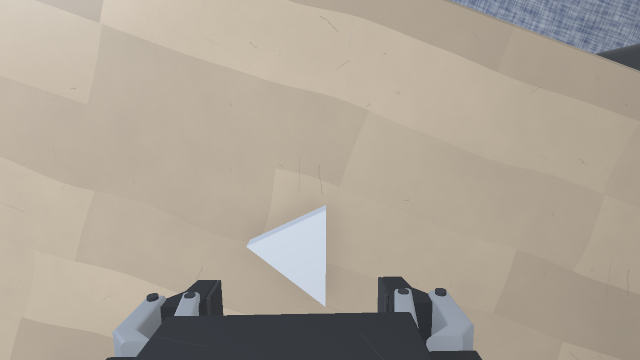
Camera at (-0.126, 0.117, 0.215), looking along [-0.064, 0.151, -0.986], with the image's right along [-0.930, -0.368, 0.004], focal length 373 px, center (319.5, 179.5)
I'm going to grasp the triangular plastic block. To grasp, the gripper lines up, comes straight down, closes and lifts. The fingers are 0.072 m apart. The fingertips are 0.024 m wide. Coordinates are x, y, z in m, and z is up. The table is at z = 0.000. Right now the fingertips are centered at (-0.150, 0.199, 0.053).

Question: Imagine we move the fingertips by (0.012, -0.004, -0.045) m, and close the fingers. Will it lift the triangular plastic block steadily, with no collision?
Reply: Yes
